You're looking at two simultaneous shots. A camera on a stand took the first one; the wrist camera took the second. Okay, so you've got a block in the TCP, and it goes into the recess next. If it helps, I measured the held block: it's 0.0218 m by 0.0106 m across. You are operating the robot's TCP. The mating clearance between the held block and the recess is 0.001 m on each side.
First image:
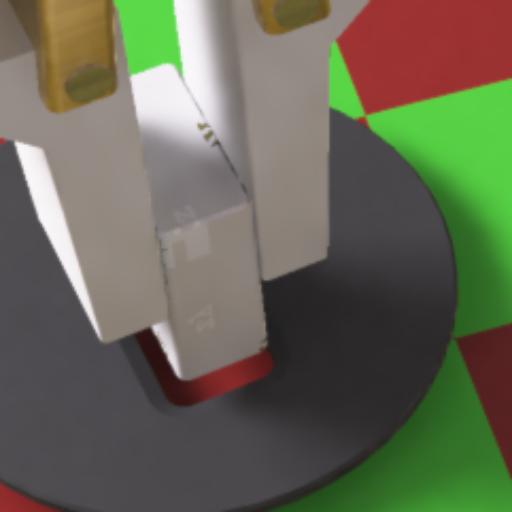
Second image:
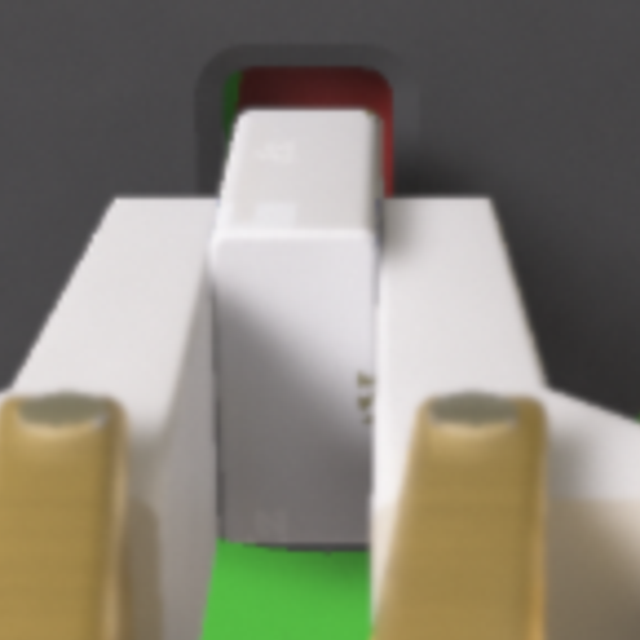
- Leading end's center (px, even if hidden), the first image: (188, 295)
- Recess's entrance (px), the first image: (185, 309)
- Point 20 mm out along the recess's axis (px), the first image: (168, 198)
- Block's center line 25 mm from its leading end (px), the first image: (167, 154)
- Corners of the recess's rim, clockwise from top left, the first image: (93, 253), (196, 214), (279, 366), (173, 408)
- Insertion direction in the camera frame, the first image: [-0.03, 0.62, 0.78]
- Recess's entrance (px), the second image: (308, 223)
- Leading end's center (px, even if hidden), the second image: (311, 250)
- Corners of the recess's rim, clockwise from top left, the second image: (220, 70), (392, 70), (393, 370), (228, 370)
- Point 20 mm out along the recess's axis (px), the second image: (298, 320)
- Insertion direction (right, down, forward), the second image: [0.00, -0.35, 0.94]
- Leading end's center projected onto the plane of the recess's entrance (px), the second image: (313, 235)
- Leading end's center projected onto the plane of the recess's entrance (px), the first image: (191, 313)

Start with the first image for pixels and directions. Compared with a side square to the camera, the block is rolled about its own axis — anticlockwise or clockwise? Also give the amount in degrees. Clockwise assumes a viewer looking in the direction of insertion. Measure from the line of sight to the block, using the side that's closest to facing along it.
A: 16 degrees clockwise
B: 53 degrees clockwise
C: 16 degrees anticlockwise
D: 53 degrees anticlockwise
C

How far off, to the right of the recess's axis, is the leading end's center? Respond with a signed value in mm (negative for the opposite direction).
1

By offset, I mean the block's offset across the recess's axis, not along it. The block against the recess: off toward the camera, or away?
toward the camera

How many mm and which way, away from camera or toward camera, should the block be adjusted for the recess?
1 mm away from the camera.

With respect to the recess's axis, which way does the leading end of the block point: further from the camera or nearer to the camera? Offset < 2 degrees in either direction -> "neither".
neither
